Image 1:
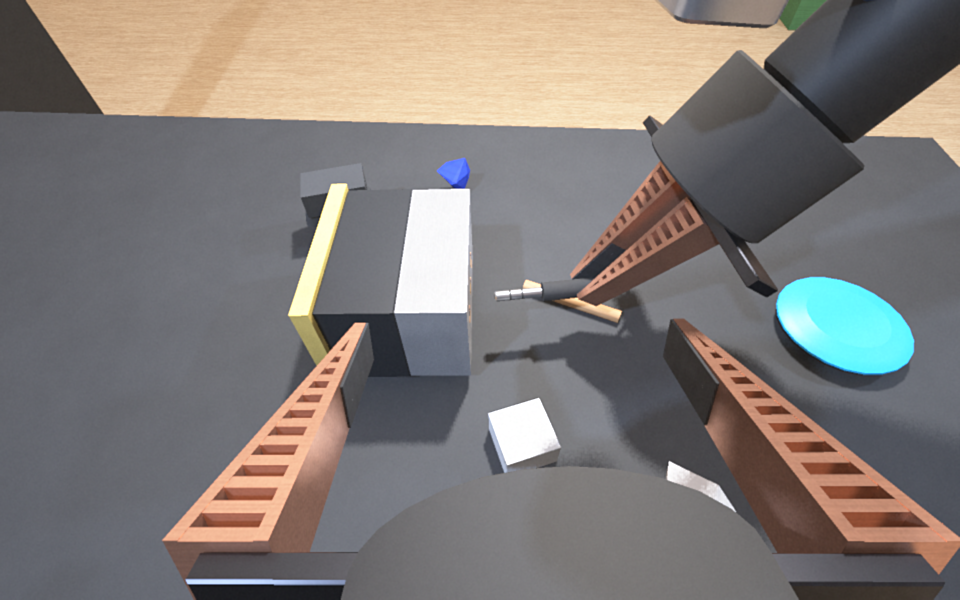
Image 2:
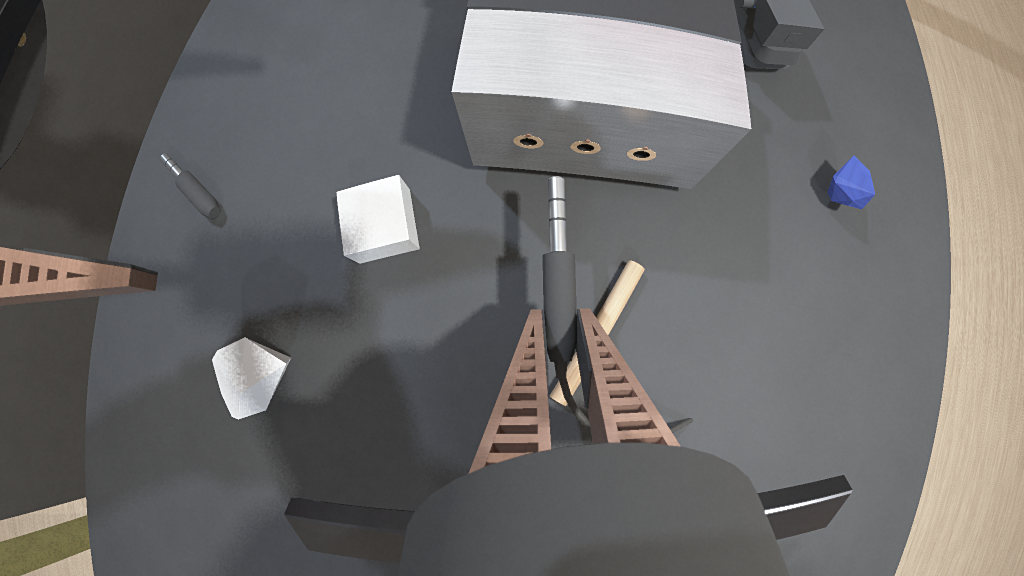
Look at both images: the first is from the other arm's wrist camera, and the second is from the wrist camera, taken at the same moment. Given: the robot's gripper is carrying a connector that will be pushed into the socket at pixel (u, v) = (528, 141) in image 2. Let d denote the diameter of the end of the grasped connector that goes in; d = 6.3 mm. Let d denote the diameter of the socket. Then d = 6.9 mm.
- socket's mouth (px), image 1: [469, 314]
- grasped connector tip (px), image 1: [494, 296]
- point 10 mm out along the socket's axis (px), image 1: [486, 314]
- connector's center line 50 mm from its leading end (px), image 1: [573, 288]
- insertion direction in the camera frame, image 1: [-1.00, 0.01, 0.04]
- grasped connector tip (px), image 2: [555, 178]
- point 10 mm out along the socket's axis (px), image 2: [526, 164]
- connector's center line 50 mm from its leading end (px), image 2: [560, 309]
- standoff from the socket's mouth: 15.4 mm
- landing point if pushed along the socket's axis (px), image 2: [558, 141]
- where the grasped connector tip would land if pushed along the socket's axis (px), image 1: [470, 296]

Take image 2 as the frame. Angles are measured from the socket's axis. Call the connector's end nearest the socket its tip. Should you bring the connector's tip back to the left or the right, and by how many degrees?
The right, 6.5°

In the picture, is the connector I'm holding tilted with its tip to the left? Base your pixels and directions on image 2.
Yes

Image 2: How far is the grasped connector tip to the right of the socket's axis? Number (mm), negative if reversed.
11.9

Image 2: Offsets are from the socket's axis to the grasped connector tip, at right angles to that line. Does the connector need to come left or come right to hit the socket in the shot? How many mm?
Left, 11.9 mm

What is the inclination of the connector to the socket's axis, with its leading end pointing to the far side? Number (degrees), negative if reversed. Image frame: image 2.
-0.1

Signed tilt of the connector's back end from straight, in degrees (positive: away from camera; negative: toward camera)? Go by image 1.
+4.1°
